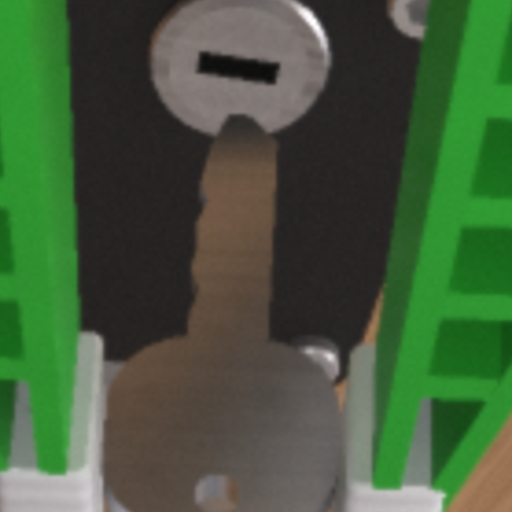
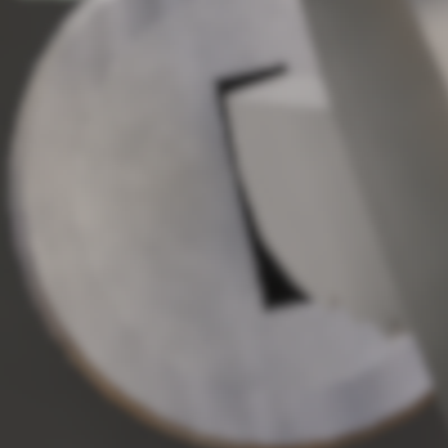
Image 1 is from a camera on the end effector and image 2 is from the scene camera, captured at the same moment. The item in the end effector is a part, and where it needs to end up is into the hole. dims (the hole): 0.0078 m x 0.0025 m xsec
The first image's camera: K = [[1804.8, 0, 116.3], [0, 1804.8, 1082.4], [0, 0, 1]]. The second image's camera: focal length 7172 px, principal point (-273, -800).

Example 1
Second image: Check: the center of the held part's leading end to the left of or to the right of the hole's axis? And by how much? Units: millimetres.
Left, 1 mm
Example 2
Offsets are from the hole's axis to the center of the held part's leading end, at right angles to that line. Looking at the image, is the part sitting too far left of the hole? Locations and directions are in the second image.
Yes
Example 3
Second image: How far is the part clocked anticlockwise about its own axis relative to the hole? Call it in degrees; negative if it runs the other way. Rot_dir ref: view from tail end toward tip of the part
+8
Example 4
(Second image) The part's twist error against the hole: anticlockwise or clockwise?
The twist error is anticlockwise.
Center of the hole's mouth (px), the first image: (238, 67)
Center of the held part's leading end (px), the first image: (239, 123)
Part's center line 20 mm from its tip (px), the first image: (229, 296)
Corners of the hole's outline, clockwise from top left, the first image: (200, 50), (280, 63), (275, 85), (195, 72)
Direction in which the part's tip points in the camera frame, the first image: [0.07, -0.95, 0.31]
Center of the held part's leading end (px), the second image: (280, 193)
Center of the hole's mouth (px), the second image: (274, 187)
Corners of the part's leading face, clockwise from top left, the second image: (239, 171), (298, 149), (322, 215), (262, 237)
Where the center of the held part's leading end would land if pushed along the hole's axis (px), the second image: (242, 185)
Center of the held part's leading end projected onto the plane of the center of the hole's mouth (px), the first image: (242, 59)
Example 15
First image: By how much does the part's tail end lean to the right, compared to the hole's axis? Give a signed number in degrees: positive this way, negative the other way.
0
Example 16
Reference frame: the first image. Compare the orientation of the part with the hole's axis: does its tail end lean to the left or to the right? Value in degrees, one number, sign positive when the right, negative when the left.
0
